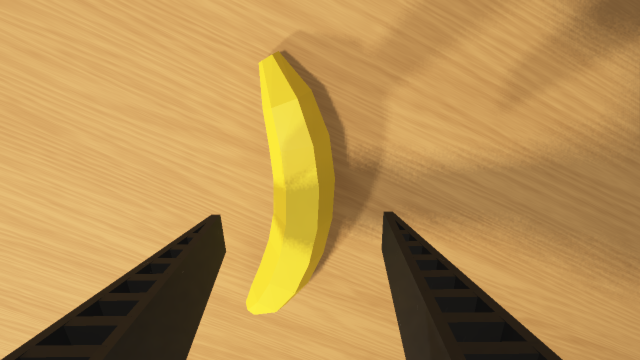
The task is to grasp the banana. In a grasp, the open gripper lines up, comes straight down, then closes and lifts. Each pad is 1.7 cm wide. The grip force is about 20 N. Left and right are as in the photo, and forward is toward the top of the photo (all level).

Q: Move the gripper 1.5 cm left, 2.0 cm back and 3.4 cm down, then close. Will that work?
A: Yes

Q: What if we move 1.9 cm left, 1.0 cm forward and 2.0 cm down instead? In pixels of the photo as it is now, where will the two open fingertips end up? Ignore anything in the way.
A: (189, 188) and (332, 185)

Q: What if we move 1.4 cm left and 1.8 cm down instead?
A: (203, 211) and (343, 208)
